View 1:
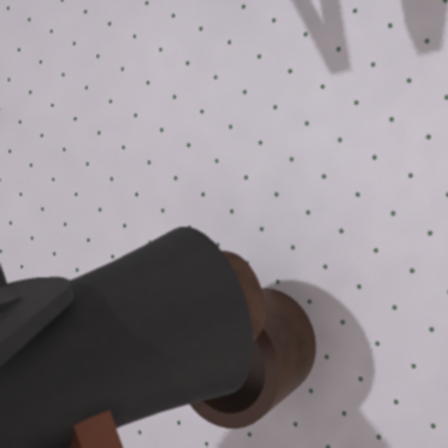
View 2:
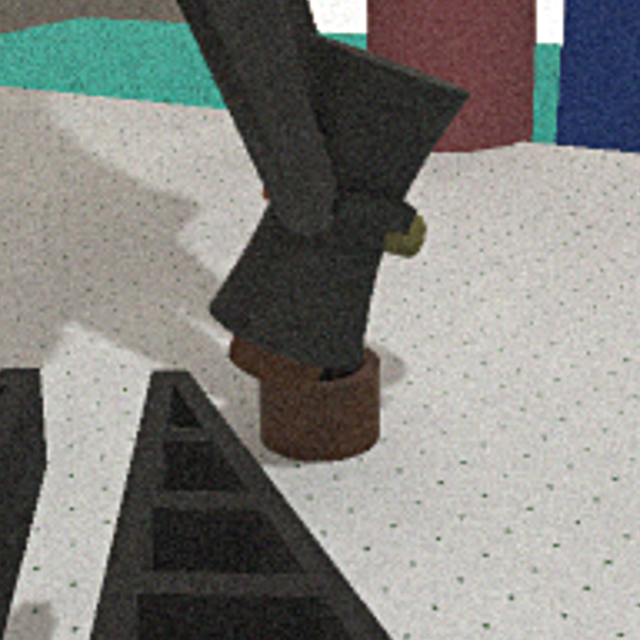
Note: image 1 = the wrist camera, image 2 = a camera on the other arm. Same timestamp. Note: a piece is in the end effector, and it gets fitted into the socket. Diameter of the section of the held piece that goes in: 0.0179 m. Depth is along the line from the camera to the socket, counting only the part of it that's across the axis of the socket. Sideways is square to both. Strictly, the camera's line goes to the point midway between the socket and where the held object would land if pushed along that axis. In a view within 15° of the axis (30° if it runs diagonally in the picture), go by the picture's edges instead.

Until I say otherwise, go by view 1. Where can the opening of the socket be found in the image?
(224, 366)
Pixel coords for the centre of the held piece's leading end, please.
(236, 295)
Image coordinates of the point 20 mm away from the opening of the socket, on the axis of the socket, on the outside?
(151, 410)
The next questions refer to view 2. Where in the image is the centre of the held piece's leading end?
(271, 369)
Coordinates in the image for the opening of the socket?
(318, 362)
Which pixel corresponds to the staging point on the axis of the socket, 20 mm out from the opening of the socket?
(315, 269)
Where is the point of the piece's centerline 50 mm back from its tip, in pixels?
(368, 116)
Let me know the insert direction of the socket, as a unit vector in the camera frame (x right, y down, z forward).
[0.05, 0.91, 0.41]
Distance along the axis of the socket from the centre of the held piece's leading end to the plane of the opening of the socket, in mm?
5.6 mm
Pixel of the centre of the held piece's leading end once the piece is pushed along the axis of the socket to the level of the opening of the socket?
(272, 395)
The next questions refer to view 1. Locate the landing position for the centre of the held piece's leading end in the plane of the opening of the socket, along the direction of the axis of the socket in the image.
(253, 288)
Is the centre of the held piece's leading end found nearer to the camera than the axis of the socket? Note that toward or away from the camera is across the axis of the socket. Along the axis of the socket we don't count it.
yes
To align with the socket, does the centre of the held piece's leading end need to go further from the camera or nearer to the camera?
further
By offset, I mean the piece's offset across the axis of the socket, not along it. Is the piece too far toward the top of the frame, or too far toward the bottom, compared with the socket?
Too far toward the top
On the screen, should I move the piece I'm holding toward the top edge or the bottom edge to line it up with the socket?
bottom
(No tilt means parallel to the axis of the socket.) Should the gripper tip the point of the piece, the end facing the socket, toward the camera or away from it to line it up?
Away from it
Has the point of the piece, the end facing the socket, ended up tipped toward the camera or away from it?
Toward the camera
